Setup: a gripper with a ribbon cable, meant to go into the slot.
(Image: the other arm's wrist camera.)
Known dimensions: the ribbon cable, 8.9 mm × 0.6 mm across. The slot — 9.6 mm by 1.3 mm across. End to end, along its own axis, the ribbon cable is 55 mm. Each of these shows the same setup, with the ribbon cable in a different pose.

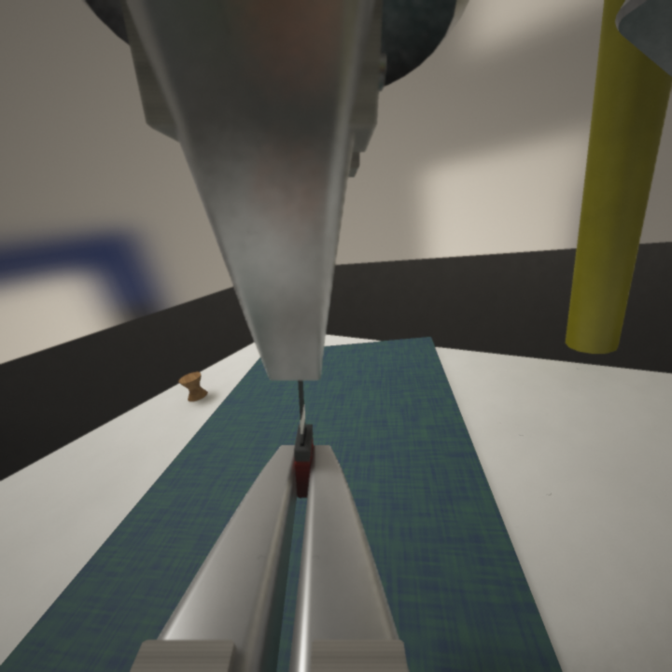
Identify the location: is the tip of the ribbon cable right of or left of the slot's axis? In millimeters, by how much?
0 mm

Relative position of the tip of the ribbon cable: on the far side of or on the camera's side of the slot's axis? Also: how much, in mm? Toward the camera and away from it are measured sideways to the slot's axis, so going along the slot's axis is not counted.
0 mm

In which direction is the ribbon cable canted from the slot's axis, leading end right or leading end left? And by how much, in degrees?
0°

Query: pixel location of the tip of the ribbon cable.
[303, 434]

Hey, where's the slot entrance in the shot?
[303, 436]

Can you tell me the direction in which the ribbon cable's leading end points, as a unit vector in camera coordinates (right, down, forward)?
[0.00, 0.93, 0.38]

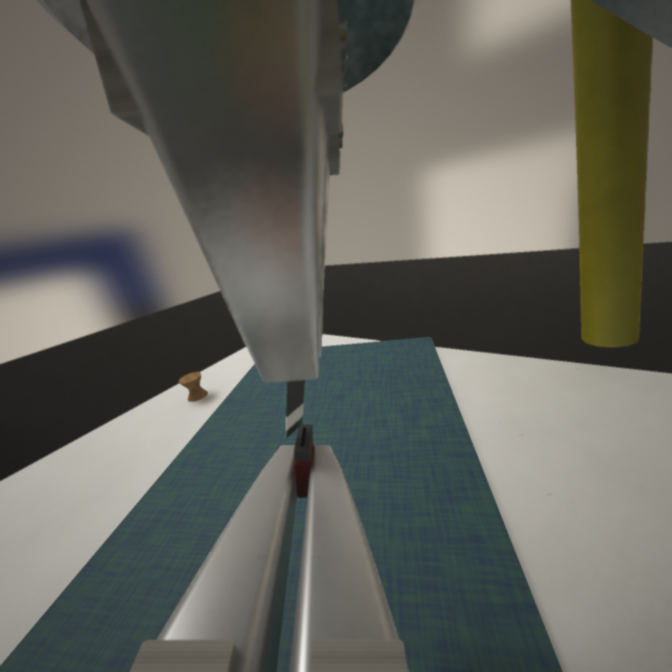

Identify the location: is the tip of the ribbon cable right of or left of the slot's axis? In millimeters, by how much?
Left, 3 mm

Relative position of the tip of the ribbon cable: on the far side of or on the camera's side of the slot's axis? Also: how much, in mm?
Far side, 1 mm

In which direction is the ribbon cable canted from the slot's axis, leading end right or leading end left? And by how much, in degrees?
Left, 5°

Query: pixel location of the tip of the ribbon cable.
[294, 430]

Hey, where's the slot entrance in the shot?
[303, 436]

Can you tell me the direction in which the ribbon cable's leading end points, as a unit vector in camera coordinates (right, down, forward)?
[-0.11, 0.88, 0.46]

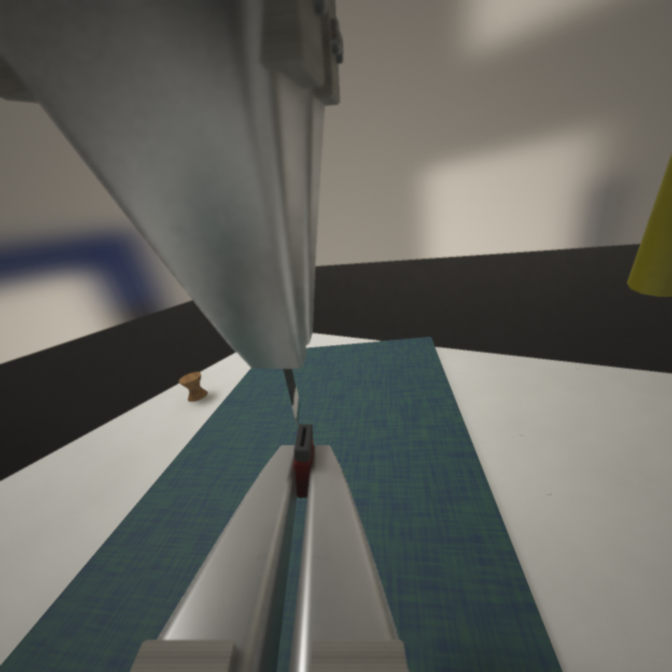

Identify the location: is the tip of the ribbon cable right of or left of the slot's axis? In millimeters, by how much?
Left, 1 mm

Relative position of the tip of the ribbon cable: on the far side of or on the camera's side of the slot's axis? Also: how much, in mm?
Far side, 1 mm

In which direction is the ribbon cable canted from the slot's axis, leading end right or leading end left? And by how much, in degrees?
Right, 6°

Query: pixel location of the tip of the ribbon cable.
[298, 414]

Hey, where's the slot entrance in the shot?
[303, 436]

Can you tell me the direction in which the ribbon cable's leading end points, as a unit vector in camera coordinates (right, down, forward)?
[0.07, 0.81, 0.58]

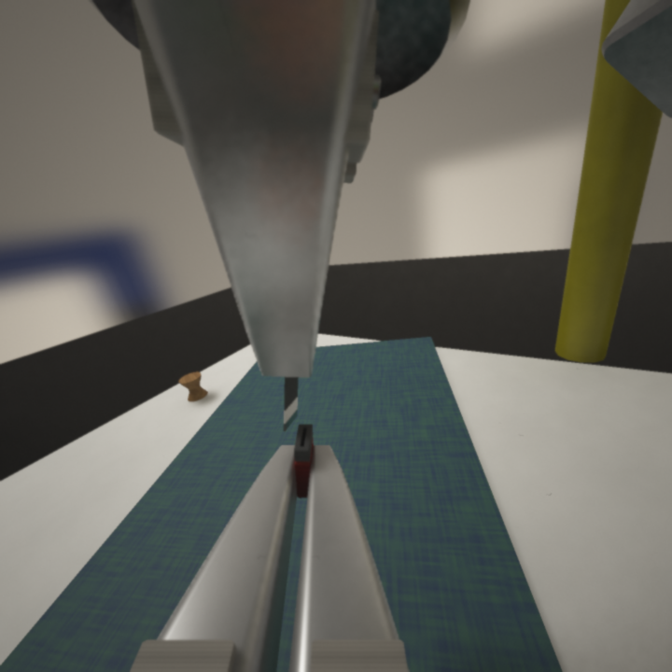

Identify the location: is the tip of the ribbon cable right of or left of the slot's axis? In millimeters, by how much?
Left, 5 mm

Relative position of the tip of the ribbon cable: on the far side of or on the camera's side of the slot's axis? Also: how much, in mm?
Far side, 7 mm

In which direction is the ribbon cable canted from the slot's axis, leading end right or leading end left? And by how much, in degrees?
Left, 5°

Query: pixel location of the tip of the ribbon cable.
[290, 423]

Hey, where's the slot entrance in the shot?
[303, 436]

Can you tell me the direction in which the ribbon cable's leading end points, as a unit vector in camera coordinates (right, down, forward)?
[-0.10, 0.88, 0.46]

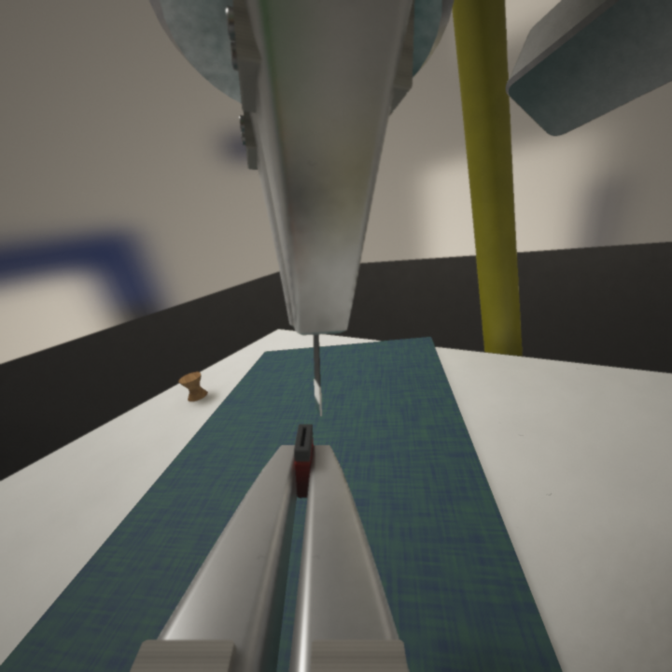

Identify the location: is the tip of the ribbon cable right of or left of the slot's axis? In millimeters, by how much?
Right, 6 mm

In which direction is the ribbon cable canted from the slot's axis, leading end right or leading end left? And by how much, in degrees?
0°

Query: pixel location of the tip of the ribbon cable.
[318, 410]

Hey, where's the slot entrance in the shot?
[303, 436]

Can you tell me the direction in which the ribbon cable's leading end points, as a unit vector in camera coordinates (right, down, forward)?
[0.02, 0.98, 0.18]

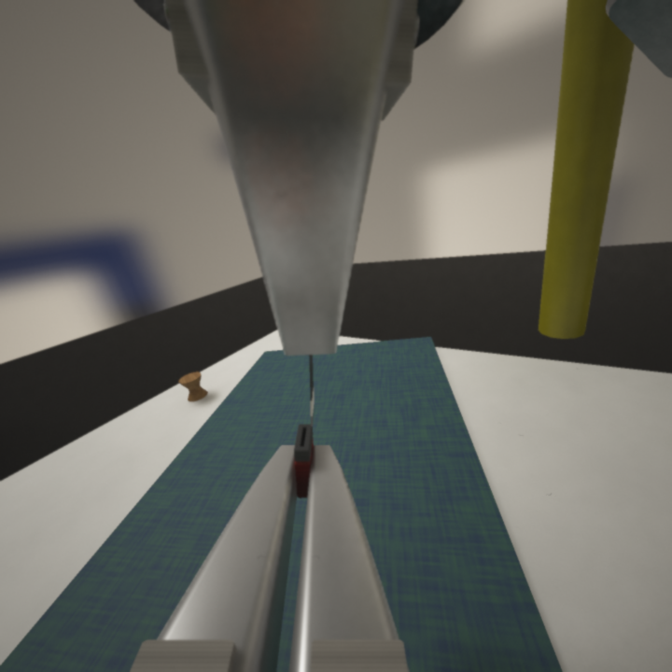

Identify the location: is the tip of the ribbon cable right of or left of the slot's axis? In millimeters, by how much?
Right, 4 mm

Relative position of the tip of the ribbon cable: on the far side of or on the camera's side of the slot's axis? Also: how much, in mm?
0 mm

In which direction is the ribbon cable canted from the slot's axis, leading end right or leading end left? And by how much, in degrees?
Left, 1°

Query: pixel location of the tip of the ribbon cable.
[312, 418]

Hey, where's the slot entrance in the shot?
[303, 436]

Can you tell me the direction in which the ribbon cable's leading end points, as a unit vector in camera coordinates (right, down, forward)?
[0.00, 0.94, 0.33]

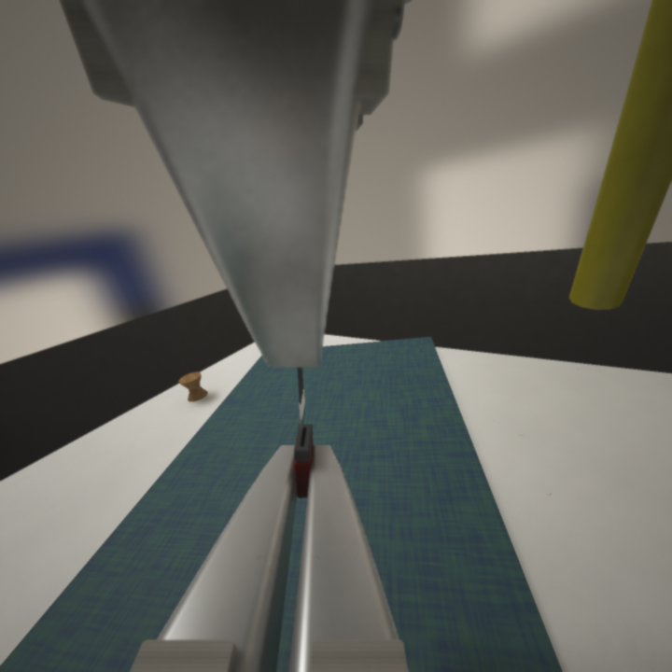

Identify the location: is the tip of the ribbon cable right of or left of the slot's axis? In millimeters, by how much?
0 mm

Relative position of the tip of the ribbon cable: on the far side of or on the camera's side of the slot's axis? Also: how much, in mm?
0 mm

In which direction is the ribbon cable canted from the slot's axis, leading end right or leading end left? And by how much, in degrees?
0°

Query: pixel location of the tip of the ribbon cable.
[303, 420]

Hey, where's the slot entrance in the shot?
[303, 436]

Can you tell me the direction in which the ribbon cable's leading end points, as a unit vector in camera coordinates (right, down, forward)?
[0.00, 0.92, 0.38]
